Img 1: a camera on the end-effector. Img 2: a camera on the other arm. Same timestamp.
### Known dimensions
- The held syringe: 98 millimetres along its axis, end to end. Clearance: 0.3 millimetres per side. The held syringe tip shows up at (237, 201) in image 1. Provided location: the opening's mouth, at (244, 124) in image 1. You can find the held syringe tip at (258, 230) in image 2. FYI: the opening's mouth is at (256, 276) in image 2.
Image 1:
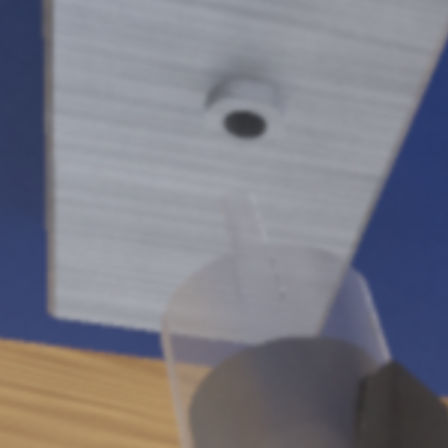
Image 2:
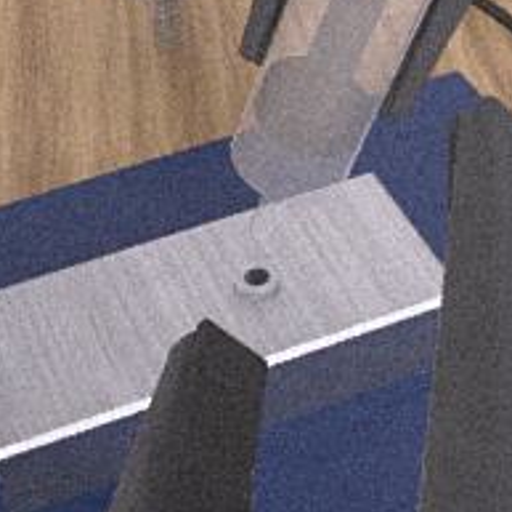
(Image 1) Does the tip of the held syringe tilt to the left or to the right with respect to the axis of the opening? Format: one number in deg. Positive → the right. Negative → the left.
-13
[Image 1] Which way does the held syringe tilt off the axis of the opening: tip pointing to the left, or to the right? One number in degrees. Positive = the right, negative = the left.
-13
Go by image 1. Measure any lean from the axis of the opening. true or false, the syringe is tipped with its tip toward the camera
false
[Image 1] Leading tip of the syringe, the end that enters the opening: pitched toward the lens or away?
Away
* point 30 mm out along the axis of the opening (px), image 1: (225, 362)
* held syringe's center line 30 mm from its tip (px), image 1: (290, 413)
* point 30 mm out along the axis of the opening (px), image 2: (247, 153)
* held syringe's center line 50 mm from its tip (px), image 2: (346, 26)
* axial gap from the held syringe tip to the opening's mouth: 11.1 mm
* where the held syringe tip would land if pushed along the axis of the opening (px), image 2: (262, 274)
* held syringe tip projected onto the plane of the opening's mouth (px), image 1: (244, 117)
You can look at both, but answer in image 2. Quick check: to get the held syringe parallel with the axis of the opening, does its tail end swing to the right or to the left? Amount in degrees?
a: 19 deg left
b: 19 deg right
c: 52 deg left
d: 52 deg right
a
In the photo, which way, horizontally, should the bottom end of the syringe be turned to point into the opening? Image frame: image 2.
Right
